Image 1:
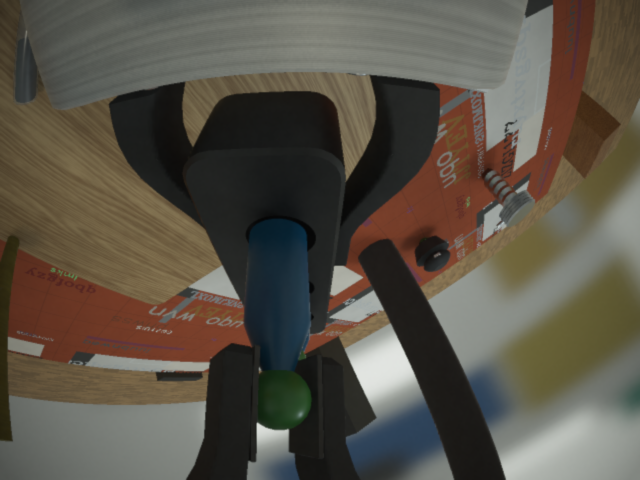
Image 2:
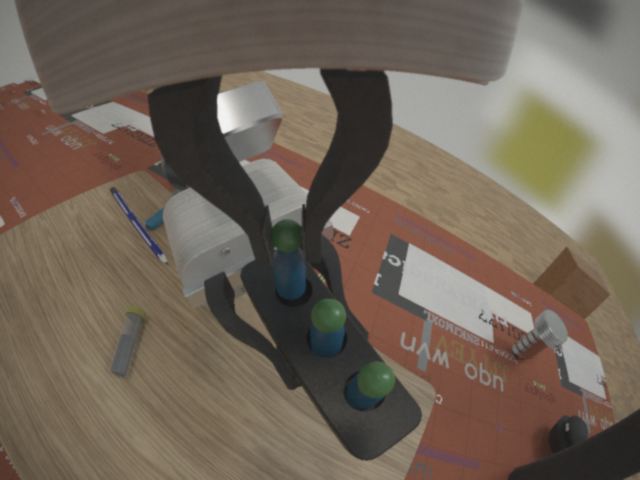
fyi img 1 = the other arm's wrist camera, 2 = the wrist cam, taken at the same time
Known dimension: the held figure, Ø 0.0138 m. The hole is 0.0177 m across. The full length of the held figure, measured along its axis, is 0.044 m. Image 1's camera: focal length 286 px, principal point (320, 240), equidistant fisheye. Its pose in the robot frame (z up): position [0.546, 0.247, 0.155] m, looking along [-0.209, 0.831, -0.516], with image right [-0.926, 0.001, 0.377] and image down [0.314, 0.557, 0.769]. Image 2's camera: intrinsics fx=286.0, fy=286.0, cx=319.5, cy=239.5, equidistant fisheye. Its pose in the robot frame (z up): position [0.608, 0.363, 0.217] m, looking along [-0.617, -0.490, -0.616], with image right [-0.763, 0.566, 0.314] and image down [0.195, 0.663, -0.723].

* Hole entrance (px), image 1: (280, 238)
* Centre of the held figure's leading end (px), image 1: (278, 235)
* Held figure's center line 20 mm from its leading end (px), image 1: (277, 313)
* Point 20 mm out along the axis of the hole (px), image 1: (275, 314)
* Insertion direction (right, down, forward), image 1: [-0.02, -0.81, 0.58]
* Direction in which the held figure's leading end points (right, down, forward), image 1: [-0.06, -0.82, 0.57]
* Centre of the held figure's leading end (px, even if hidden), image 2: (291, 287)
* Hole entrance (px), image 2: (293, 290)
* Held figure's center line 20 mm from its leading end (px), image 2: (289, 263)
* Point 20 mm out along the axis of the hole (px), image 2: (290, 267)
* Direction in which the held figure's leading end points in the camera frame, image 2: [-0.04, 0.64, 0.77]
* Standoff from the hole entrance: 0.4 mm
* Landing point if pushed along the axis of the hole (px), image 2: (291, 287)
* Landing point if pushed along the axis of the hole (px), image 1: (278, 233)
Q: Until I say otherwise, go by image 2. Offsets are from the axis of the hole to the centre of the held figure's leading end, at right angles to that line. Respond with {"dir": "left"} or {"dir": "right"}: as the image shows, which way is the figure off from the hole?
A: {"dir": "left"}
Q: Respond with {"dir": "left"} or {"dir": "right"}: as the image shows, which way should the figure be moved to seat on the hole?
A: {"dir": "right"}
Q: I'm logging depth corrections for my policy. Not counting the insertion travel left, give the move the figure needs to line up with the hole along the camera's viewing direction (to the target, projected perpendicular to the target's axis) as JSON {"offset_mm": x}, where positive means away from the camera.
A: {"offset_mm": -1.7}
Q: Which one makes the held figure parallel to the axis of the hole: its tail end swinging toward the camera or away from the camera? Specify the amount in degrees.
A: Toward, 1 degree
